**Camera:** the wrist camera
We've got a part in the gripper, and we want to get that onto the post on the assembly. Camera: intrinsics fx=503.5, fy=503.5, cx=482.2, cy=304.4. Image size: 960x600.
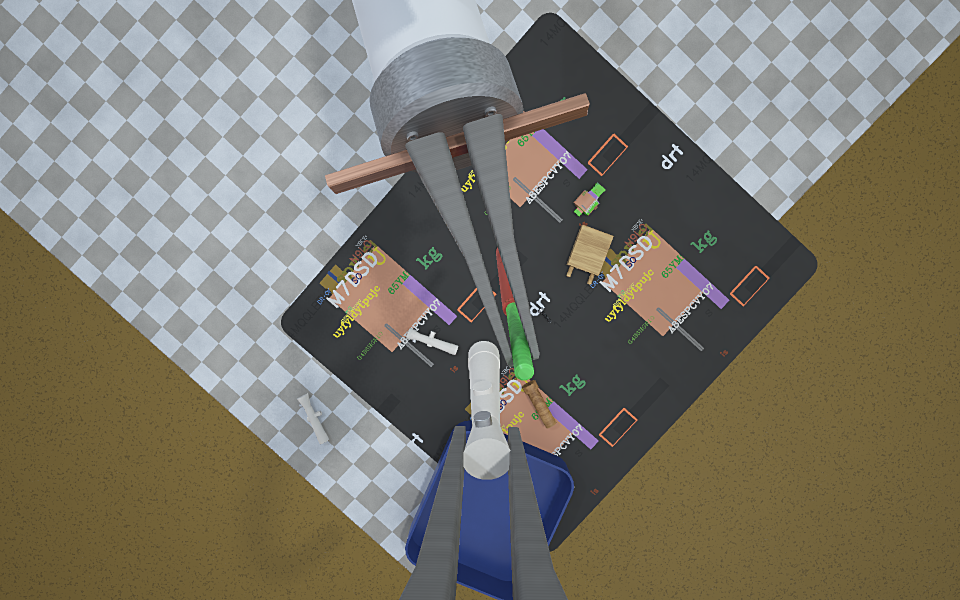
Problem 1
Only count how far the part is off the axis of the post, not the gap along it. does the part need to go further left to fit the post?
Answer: no

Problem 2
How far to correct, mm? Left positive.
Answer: -14.3 mm

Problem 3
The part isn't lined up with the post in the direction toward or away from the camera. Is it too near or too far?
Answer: Too near
